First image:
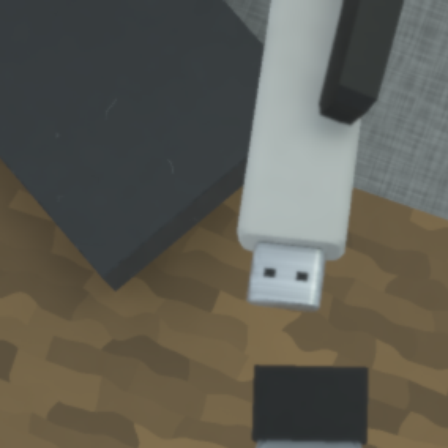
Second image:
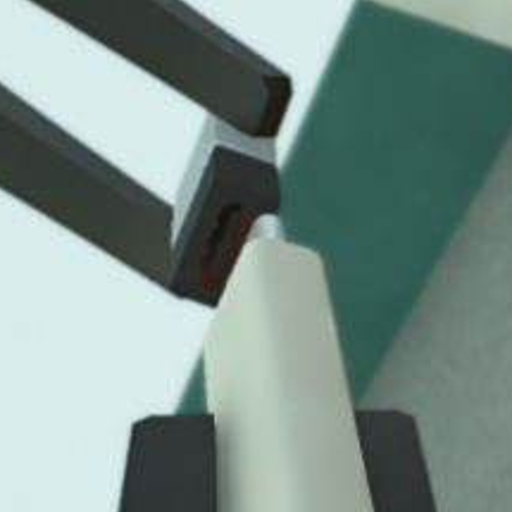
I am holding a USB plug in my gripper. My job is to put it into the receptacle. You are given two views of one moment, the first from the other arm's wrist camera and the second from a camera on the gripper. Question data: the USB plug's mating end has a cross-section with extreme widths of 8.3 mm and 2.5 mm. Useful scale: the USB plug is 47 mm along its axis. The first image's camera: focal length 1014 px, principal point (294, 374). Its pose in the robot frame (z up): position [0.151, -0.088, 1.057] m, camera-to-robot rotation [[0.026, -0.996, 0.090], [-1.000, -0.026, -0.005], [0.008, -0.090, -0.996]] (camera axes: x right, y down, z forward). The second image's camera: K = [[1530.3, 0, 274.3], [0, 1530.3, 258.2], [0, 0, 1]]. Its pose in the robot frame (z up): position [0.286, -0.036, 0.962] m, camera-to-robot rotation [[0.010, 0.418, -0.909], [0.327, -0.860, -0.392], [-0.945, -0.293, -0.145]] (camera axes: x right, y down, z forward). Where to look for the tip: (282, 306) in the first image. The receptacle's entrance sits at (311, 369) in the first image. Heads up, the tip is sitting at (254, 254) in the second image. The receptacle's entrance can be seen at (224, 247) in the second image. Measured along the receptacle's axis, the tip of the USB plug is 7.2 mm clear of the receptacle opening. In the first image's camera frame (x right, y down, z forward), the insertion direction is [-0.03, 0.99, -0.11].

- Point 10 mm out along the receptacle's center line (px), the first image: (313, 279)
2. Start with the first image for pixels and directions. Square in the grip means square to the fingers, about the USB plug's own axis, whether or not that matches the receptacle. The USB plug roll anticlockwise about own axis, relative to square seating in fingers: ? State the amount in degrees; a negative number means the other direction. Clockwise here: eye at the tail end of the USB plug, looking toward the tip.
-22
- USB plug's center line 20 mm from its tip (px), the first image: (304, 141)
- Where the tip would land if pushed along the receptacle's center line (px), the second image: (253, 219)
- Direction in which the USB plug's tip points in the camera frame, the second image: [-0.09, -0.54, 0.84]
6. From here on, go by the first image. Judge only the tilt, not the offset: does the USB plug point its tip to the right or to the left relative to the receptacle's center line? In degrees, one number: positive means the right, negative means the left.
-6
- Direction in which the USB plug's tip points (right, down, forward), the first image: [-0.13, 0.97, -0.20]
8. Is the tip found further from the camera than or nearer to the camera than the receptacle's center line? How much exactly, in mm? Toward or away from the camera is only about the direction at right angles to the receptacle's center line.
1.6 mm further
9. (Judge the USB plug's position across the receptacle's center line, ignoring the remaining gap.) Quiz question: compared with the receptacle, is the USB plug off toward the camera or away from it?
Away from it
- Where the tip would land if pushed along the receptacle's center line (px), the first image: (280, 370)
